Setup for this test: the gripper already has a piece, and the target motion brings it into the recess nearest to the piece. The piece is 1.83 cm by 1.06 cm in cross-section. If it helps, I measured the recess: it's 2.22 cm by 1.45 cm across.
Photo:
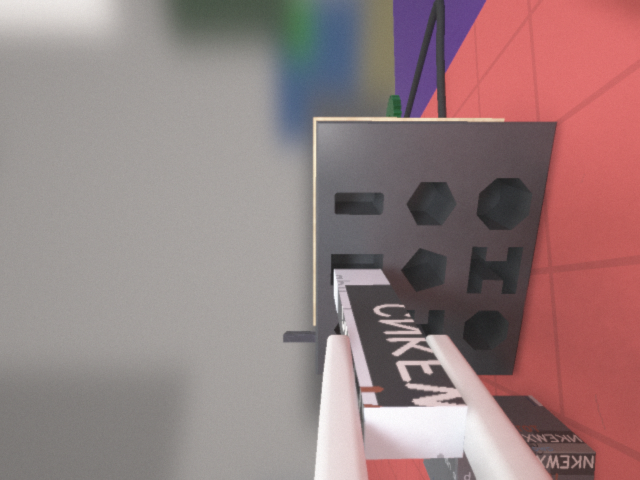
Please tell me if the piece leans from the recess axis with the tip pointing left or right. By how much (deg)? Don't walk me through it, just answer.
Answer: Left, 3°
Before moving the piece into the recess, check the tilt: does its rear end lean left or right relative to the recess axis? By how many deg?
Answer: Right, 3°
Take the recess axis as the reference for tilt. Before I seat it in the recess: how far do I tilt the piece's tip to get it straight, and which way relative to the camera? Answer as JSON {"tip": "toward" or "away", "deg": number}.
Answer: {"tip": "toward", "deg": 4}
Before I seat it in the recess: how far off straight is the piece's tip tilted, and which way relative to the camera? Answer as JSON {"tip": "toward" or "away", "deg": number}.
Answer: {"tip": "away", "deg": 4}
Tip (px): (357,282)
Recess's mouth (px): (356,270)
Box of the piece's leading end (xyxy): [334, 269, 380, 294]
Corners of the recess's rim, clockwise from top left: (331,253), (383,254), (381,285), (330,285)
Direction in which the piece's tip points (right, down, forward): [-0.03, -0.21, 0.98]
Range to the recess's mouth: 16.7 cm
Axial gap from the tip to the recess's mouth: 13 mm
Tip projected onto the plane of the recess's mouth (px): (354,270)
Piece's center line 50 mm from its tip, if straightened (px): (374,354)
